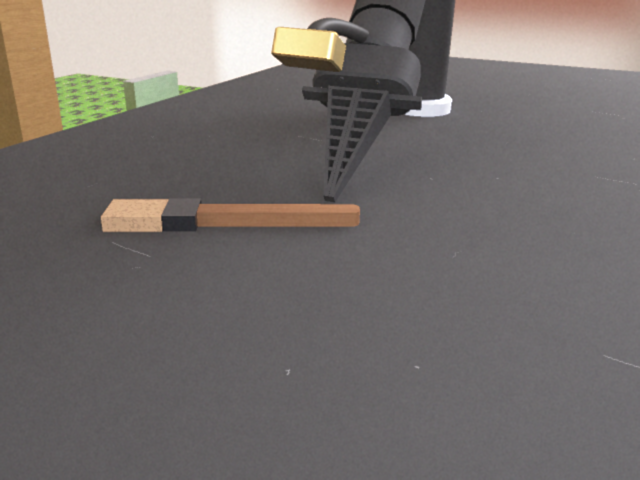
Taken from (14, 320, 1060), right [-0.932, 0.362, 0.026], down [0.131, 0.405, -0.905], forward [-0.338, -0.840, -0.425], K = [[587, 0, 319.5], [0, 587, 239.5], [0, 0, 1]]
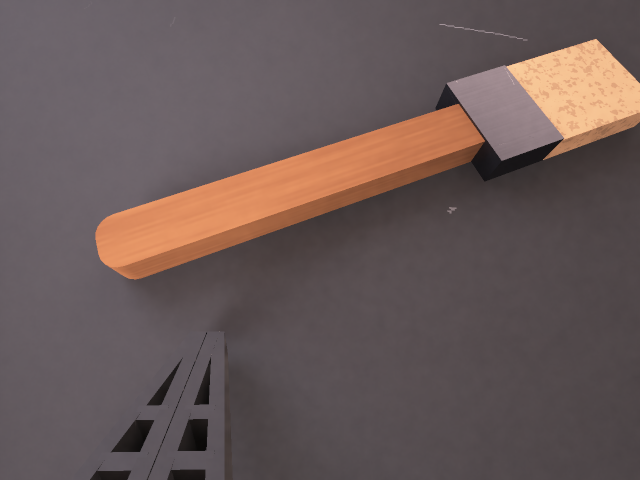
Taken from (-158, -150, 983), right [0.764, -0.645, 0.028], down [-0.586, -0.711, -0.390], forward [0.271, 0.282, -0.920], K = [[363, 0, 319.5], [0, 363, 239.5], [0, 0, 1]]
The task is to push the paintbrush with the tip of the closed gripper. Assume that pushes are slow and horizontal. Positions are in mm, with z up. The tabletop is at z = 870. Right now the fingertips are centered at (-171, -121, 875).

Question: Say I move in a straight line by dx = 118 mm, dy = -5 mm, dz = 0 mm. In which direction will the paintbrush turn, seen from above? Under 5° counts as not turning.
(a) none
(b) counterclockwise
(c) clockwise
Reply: a

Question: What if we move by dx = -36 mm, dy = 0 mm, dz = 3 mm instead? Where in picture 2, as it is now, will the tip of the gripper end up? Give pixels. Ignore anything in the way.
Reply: (85, 436)
